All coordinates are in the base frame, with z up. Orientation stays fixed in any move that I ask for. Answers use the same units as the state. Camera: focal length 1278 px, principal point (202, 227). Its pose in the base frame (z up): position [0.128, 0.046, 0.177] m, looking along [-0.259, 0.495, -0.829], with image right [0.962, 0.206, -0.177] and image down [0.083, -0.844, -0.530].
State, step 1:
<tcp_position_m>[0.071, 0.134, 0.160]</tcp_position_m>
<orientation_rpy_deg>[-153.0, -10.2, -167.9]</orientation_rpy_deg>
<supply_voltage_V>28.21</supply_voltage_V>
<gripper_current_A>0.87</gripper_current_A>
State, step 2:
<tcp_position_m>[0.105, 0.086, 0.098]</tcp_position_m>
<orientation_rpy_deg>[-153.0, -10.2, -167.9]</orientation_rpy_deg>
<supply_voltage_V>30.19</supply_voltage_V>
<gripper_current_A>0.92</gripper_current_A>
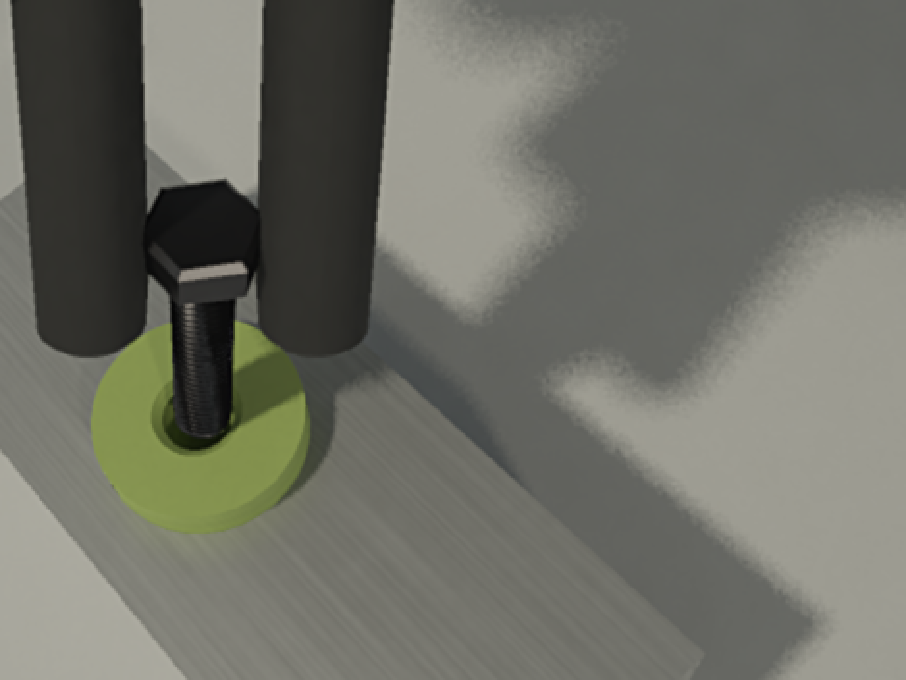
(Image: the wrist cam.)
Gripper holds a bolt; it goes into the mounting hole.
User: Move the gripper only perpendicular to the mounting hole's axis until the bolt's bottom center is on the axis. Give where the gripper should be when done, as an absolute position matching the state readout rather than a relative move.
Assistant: [0.104, 0.086, 0.098]
